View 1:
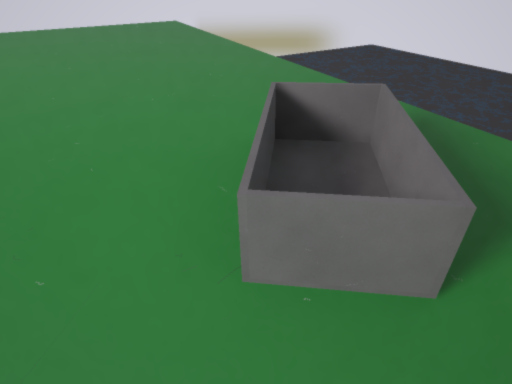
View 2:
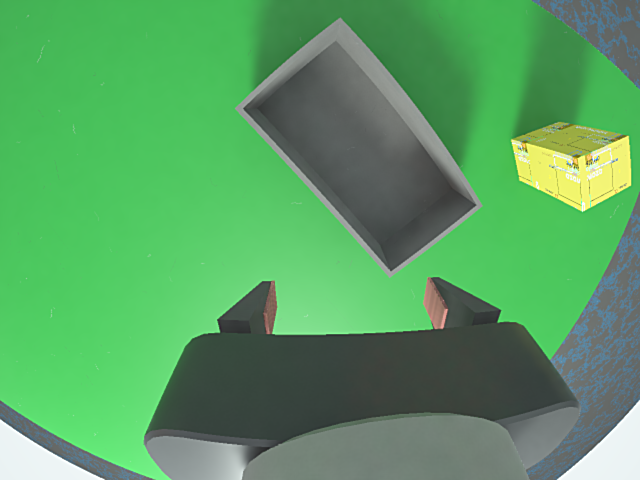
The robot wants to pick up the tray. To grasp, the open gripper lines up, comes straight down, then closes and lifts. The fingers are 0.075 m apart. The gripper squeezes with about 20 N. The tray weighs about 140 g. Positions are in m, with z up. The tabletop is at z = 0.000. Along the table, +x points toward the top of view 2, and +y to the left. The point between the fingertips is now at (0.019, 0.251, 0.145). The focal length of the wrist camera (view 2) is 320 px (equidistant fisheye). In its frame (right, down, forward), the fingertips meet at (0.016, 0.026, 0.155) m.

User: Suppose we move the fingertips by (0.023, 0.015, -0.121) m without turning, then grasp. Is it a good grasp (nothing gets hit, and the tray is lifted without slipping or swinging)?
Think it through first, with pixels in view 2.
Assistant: Open fingertips: (275, 187) and (366, 186)
Their height above the table: 0.024 m
Way in: clear.
The fingers overlap it by 0.031 m from their tips.
Width at the pads: 0.029 m
Once gripped, the pads press on it head-on.
Weight: about 140 g
Center of mass: (363, 149), 0.046 m horizontally from the middle of where it's gripped
The pads can hold that.
Answer: Yes
